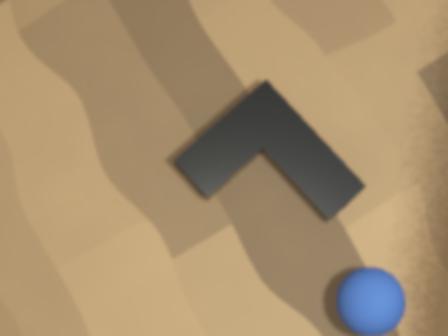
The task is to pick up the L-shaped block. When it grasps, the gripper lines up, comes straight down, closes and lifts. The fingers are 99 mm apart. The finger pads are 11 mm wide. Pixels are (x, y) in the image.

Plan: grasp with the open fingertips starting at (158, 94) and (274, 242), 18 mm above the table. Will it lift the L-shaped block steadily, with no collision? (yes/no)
no
